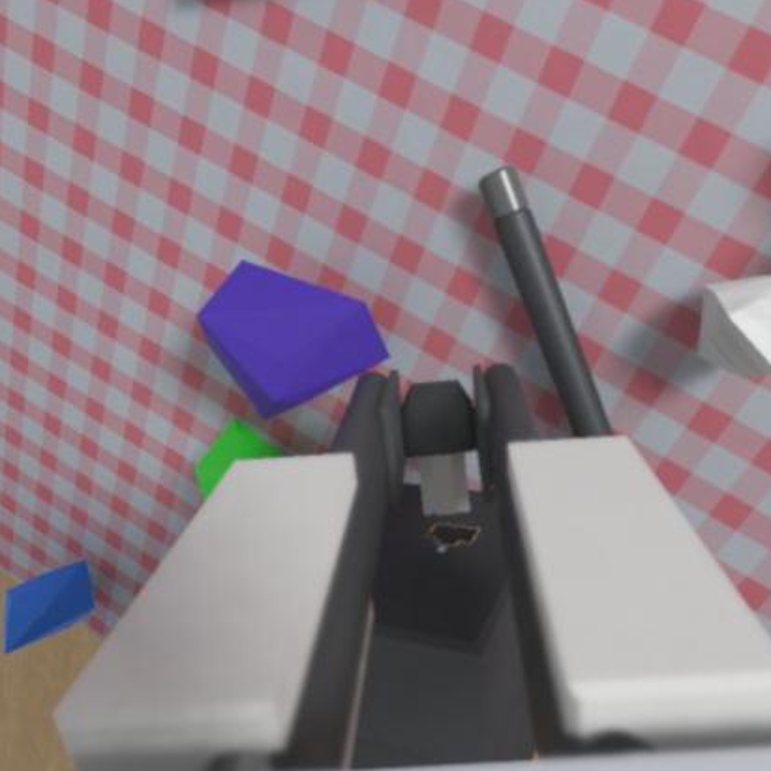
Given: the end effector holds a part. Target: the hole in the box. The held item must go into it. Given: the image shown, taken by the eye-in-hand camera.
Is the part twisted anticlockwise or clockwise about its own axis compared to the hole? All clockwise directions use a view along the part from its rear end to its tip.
anticlockwise
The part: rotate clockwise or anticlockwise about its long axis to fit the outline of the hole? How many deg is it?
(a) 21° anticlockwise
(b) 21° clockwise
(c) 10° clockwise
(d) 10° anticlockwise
b
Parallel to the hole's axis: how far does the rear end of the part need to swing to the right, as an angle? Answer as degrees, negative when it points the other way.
1
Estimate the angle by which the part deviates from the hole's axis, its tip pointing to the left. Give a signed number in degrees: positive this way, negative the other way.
-1
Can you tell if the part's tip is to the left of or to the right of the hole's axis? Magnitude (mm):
1 mm left
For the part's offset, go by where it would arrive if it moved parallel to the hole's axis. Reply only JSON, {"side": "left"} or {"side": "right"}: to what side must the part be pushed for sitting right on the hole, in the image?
{"side": "right"}
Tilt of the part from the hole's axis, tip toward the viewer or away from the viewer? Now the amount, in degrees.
17° toward
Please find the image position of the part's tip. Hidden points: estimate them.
(447, 510)
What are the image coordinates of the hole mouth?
(453, 533)
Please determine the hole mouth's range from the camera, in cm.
17.5 cm
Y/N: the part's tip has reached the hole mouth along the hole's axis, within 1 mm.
no
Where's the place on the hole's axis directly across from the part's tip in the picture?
(451, 505)
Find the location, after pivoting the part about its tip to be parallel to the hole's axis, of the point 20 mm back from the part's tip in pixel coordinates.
(441, 437)
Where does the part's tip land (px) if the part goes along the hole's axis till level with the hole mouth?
(449, 538)
